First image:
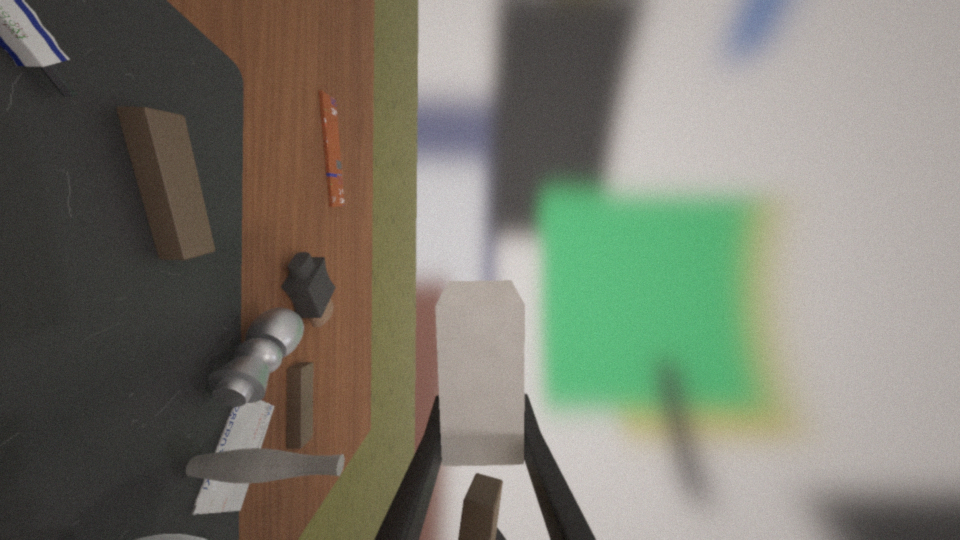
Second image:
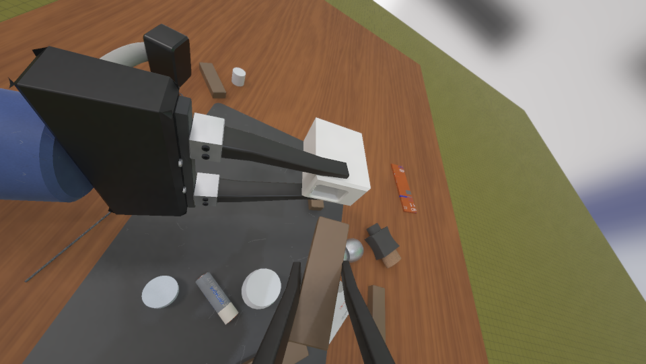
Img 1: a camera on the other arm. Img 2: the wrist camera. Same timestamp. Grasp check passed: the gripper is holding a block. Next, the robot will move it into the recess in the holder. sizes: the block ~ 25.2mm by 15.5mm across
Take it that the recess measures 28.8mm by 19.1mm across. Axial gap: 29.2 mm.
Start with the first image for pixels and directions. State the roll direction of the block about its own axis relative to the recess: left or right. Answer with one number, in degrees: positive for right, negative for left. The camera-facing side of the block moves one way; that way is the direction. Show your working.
Across its tip, its midline runs from (471, 484) to (497, 492)
Matched to the recess, that would run from (471, 486) to (498, 490)
So it's rolled about 14° left
Final answer: -14

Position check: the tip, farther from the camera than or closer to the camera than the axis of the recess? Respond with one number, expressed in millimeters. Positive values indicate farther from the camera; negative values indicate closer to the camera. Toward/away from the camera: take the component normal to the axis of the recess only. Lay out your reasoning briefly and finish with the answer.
The first image: tip at (484, 488), recess at (477, 438)
The second image: tip at (332, 222), recess at (328, 193)
Let g be the gap along the axis, d the offset away from the first image's camera, and s the offset to the right in the first image
s ≈ 2.8 mm
In the first image it looks 23.0 mm out along the axis: 0.81 g - 0.59 d + 0.01 s = 23.0
In the second image it looks 2.2 mm across the axis (right is positive): 0.89 d + 0.46 s = 2.2
Solving: g = 29.1 mm, d = 1.0 mm
Final answer: +1.0

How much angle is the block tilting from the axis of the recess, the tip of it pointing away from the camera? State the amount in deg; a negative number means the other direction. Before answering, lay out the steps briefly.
Tip at (484, 488)
20 mm back along its center line: (479, 528)
If it were straight, that would be at (485, 522)
The difference has a component of 7.0 px closer to the camera
At about 1.81 px/mm, that's 7.0 / 1.81 = 3.9 mm
Its back end leans asin(3.9 / 20) = 11° that way, so its tip points farther from the camera
Final answer: +11

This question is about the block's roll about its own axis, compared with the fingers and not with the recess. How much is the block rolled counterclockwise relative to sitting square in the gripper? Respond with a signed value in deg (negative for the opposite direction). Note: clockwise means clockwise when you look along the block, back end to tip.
-10

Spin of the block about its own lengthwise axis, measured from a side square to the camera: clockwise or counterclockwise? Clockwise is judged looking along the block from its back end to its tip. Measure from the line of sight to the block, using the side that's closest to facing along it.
counterclockwise

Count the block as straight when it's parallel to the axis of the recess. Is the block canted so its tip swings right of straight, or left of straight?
Right

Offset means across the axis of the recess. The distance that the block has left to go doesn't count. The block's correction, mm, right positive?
-2.8 mm

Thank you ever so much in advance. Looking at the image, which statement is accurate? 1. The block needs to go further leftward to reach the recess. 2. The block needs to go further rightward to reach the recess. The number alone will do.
1

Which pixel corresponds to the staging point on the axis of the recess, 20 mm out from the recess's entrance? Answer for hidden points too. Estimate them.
(478, 474)

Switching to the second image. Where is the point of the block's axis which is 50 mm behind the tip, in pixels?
(318, 287)

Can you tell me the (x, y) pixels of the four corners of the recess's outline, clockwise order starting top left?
(318, 185), (347, 191), (337, 201), (310, 195)

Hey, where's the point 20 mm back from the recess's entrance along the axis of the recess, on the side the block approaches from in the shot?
(329, 213)

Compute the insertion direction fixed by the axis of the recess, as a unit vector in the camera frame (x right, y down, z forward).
[-0.02, -0.84, 0.54]

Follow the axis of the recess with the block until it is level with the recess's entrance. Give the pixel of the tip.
(331, 192)

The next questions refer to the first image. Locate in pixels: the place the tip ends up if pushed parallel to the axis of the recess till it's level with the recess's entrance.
(483, 436)
